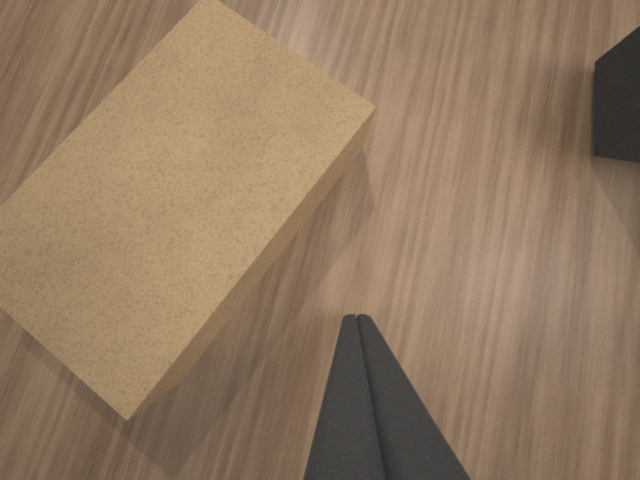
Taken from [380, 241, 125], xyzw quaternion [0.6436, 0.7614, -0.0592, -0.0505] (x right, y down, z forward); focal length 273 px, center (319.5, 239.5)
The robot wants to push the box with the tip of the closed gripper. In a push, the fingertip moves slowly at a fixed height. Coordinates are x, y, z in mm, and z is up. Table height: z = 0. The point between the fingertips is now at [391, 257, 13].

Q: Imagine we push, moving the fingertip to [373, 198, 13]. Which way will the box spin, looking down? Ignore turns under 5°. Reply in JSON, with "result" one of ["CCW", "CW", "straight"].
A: {"result": "CW"}

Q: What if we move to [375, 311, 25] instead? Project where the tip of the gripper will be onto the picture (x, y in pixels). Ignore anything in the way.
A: [514, 300]

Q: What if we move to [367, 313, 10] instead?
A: [496, 280]
